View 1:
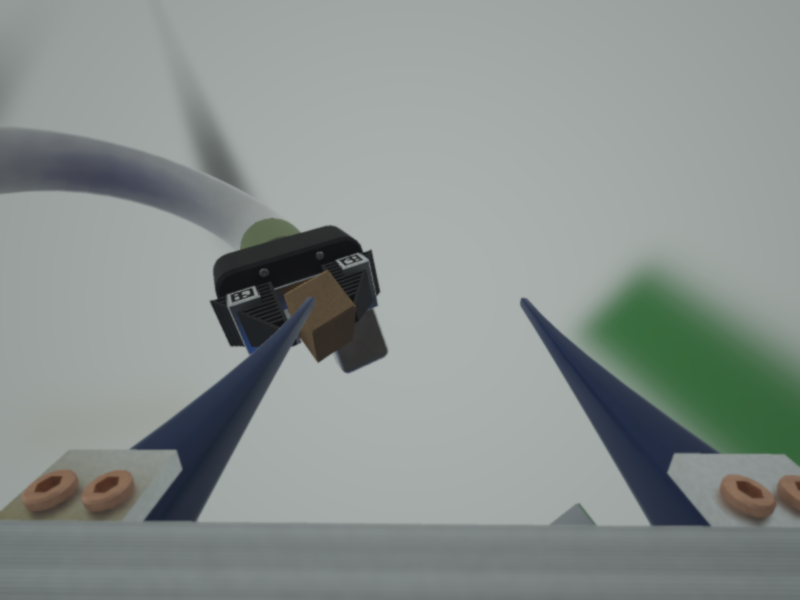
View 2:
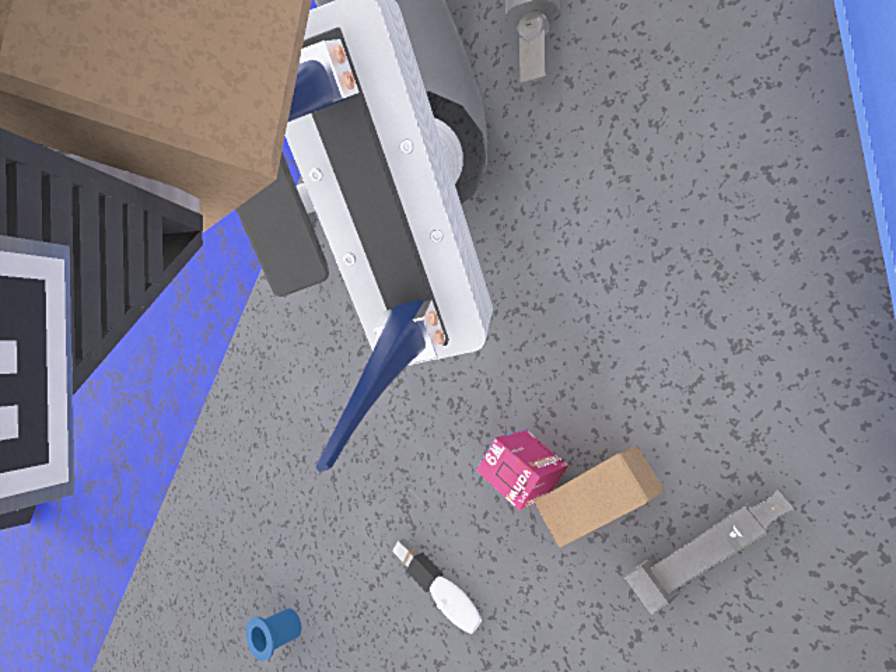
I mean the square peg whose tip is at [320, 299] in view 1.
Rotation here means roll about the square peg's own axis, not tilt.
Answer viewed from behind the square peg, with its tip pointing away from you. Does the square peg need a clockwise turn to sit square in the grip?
No
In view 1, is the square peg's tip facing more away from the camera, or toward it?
Toward
